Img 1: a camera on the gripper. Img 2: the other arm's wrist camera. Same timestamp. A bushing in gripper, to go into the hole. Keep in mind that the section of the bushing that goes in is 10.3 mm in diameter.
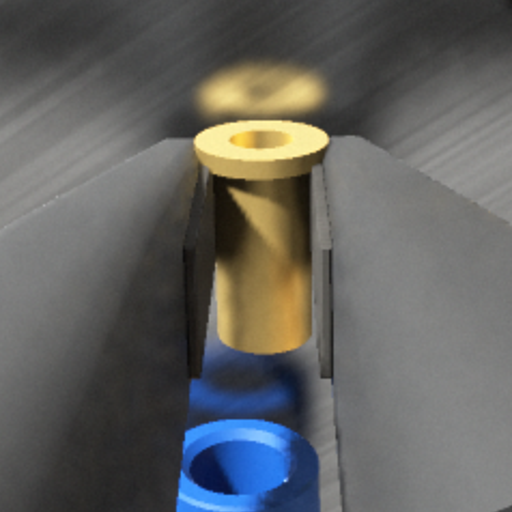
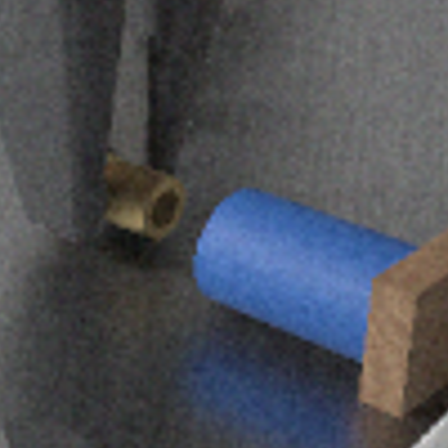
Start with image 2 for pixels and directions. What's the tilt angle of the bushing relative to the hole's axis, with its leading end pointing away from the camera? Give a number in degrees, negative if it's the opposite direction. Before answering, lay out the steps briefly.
Leading end at x=164, y=209
10 mm back along its center line: x=117, y=190
If it were straight, that would be at x=117, y=190
The difference has a component of 0.1 px farther from the camera
At about 3.53 px/mm, that's 0.1 / 3.53 = 0.0 mm
Its tail end leans asin(0.0 / 10) = 0° that way
=> 0

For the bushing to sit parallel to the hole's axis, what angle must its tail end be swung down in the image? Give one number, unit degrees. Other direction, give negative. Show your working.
Leading end at x=164, y=209
10 mm back along its center line: x=117, y=190
If it were straight, that would be at x=117, y=190
The difference has a component of 0.0 px up in the image
At about 6.11 px/mm, that's 0.0 / 6.11 = 0.0 mm
Its tail end leans asin(0.0 / 10) = 0° that way
=> 0

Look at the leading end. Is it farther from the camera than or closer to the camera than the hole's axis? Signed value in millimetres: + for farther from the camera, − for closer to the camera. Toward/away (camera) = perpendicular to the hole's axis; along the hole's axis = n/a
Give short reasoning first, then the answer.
Image 2: leading end at x=164, y=209, hole at x=231, y=242
Image 1: leading end at x=264, y=331, hole at x=239, y=460
Let g be the gap along the axis, d the offset away from image 2's camera, and s the offset downward in image 2
s ≈ -1.2 mm
In image 2 it looks 11.8 mm out along the axis: 0.86 g - 0.52 d = 11.8
In image 1 it looks 3.2 mm across the axis (right is positive): 0.84 d - 0.54 s = 3.2
Solving: g = 15.6 mm, d = 3.0 mm
=> 3.0
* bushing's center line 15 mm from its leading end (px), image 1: x=262, y=202
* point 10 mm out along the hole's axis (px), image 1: x=236, y=381
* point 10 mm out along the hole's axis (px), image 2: x=179, y=222
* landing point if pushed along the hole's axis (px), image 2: x=244, y=239
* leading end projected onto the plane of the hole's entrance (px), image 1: x=267, y=456

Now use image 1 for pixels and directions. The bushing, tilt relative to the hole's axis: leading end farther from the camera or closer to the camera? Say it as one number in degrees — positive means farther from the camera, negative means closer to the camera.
0

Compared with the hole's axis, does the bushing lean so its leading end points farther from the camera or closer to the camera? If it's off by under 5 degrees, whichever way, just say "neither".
neither
